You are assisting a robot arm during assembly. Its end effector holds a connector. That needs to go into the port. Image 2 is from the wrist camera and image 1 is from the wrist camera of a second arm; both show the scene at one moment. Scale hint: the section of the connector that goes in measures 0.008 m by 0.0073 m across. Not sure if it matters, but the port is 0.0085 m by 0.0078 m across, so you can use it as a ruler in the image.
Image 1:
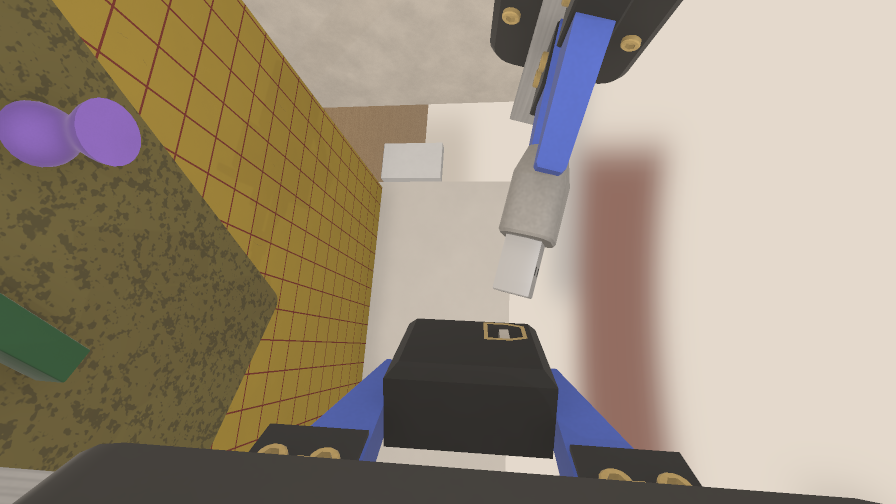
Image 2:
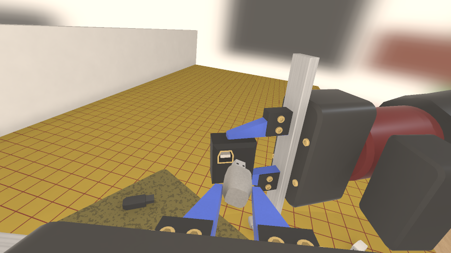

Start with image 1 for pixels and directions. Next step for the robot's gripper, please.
Tilt the connector's rear end 11 degrees to the left and 16 degrees toward the viewer, pivoting on its tip. Roll it 18 degrees anticlockwise, as seen from its rear end. Move the connector 1 mm to the left and 6 mm away from the viewer. Then guide it straight in.
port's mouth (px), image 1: [504, 331]
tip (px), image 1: [512, 294]
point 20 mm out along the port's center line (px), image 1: [509, 245]
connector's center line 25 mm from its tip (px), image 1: [541, 181]
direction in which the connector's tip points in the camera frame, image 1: [-0.26, 0.96, -0.07]
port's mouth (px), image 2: [225, 157]
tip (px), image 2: [238, 165]
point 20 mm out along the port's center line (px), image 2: [231, 178]
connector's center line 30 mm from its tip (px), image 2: [236, 196]
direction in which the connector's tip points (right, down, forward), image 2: [0.09, -0.24, 0.97]
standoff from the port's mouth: 11 mm
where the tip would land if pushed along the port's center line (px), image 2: [234, 155]
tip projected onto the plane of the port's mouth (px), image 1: [510, 341]
